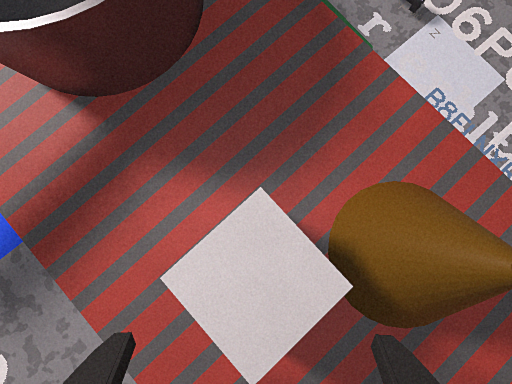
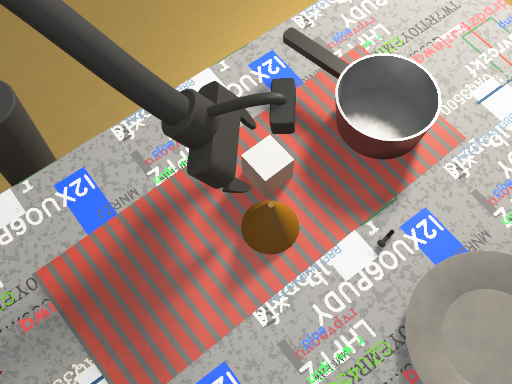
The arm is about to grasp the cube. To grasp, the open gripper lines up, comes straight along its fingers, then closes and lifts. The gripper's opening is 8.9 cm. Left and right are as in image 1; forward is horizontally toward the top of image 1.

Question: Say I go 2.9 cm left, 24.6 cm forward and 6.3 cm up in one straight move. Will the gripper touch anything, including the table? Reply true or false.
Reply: false
